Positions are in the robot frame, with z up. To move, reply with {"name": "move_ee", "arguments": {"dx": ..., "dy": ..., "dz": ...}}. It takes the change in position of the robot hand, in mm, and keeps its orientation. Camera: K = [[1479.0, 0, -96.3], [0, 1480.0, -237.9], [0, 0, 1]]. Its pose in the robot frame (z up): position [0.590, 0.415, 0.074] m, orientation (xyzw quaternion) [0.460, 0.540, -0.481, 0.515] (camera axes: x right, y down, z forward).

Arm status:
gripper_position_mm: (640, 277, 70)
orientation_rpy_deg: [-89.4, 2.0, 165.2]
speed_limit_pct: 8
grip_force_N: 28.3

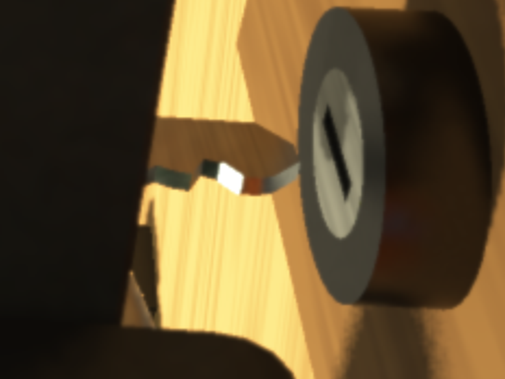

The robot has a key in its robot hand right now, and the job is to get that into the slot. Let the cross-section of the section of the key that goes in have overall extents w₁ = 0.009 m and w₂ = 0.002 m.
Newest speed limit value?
8%

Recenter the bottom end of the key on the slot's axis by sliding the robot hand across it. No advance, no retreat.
{"name": "move_ee", "arguments": {"dx": -3, "dy": 4, "dz": 0}}
